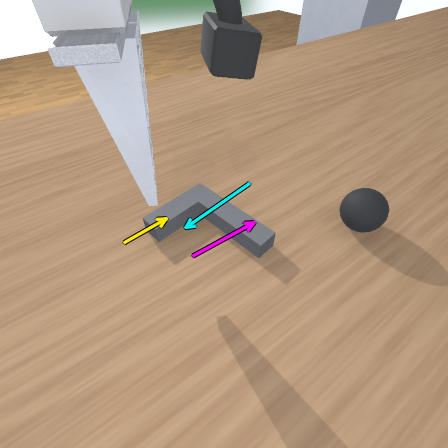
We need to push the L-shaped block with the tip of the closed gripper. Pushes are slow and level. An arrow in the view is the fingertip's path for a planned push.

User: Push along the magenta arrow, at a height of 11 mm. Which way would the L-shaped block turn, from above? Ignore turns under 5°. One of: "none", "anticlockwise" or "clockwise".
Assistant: anticlockwise
